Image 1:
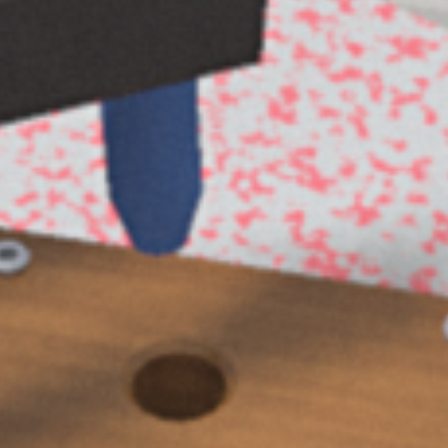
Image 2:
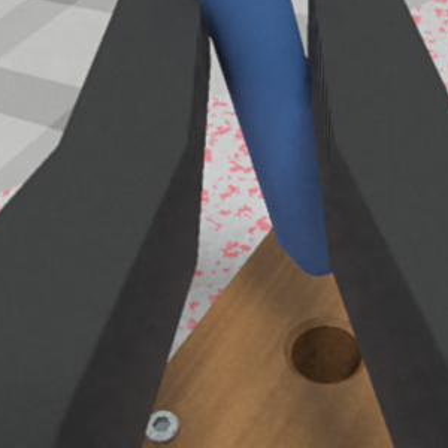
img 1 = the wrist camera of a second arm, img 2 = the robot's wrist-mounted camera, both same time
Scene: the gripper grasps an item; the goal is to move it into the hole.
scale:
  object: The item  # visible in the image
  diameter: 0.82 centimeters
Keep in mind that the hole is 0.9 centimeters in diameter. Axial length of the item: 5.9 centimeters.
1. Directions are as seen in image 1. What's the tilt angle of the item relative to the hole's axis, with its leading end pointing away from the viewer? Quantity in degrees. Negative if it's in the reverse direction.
-8

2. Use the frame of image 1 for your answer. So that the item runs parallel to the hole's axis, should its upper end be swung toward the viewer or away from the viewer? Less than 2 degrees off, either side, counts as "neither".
Toward

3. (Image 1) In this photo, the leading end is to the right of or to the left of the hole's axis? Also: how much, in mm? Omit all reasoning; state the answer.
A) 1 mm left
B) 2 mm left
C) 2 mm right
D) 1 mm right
B

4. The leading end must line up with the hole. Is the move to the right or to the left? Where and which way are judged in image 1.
Right

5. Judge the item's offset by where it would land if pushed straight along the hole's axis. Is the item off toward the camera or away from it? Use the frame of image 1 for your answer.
toward

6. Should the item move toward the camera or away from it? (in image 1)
away
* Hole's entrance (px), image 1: (179, 380)
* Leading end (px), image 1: (159, 239)
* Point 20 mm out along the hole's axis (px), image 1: (180, 213)
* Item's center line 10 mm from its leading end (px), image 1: (151, 137)
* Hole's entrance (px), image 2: (326, 349)
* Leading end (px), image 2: (321, 259)
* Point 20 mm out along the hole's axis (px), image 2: (316, 233)
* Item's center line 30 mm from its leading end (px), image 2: (257, 40)
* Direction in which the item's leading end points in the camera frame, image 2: [0.28, 0.79, 0.54]
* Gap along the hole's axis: 18 mm
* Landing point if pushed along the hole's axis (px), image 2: (329, 362)
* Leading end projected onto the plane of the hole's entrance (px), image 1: (159, 386)
